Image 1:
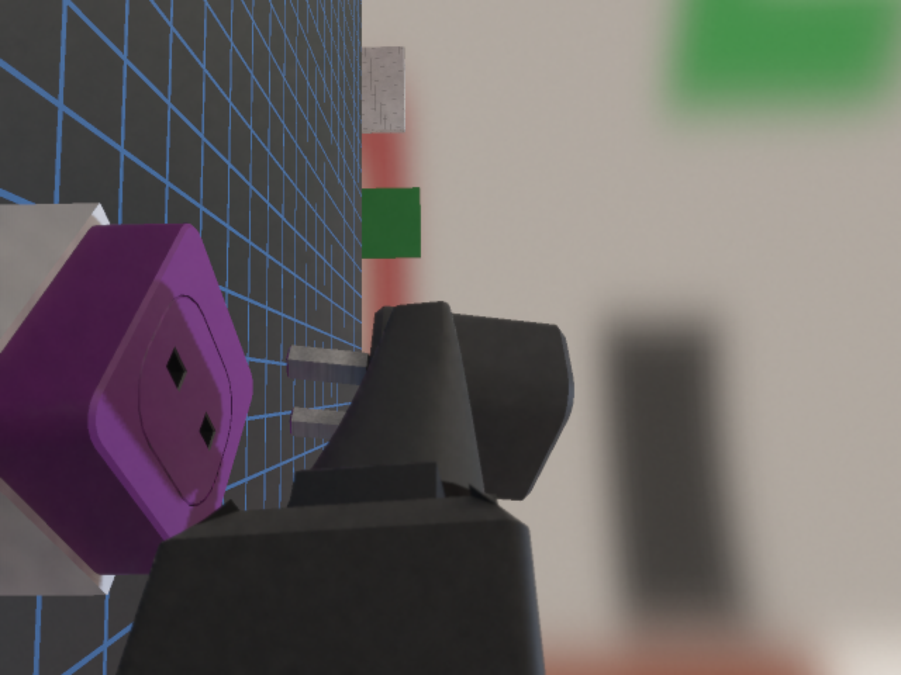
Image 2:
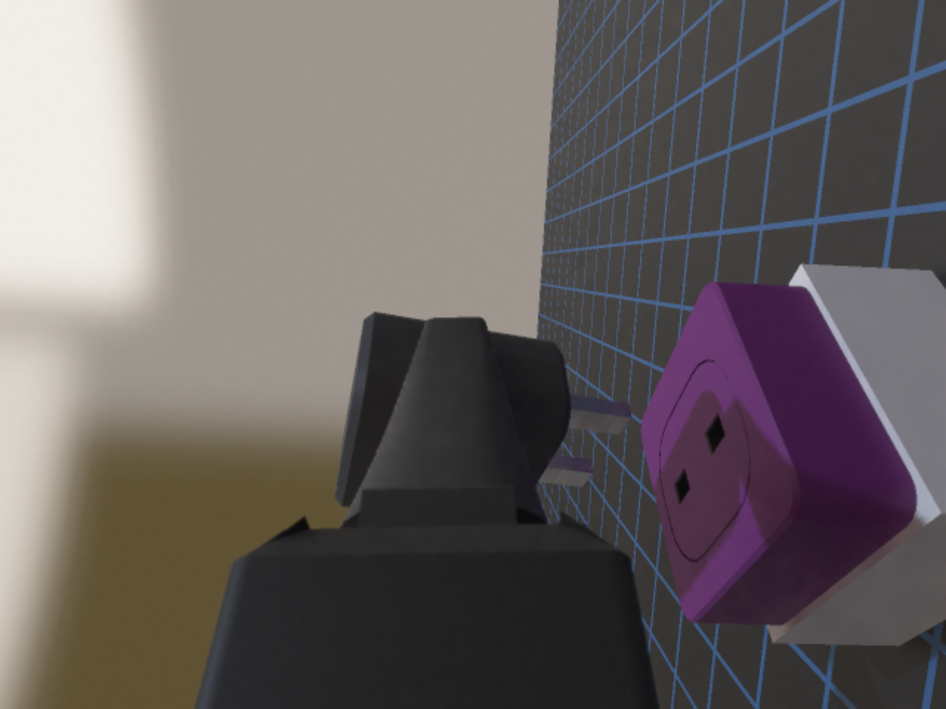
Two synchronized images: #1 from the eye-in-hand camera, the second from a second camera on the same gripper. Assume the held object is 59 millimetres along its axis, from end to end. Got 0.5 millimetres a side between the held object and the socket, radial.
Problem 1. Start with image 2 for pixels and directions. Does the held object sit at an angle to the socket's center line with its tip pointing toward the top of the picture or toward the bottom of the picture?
down
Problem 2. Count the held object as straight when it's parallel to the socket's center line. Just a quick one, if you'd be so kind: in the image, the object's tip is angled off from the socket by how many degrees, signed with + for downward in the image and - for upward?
+5°
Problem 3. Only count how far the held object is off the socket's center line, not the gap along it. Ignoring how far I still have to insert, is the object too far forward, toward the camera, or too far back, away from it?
It's too far back.
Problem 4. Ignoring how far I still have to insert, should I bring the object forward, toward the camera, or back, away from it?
I should bring it forward.
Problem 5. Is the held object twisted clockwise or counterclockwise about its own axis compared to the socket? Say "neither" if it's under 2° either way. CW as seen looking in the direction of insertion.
neither
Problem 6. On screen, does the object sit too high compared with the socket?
Yes
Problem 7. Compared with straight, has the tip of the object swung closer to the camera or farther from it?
farther
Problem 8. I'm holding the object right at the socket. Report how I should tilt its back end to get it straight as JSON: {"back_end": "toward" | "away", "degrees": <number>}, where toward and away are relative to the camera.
{"back_end": "away", "degrees": 8}
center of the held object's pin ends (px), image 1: [289, 393]
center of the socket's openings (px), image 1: [193, 402]
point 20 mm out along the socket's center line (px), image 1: [282, 400]
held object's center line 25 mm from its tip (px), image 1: [399, 403]
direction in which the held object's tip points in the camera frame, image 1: [-0.99, -0.11, -0.10]
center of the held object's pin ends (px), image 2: [605, 448]
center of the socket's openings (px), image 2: [697, 461]
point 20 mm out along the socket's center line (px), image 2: [611, 458]
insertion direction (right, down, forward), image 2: [1.00, 0.04, 0.05]
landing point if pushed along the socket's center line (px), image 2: [695, 451]
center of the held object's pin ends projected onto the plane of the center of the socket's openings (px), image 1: [197, 394]
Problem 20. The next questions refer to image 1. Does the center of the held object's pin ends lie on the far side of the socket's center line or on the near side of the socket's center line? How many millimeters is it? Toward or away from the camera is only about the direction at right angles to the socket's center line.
far side, 2.0 mm
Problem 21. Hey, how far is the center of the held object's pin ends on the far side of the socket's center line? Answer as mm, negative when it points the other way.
2.0
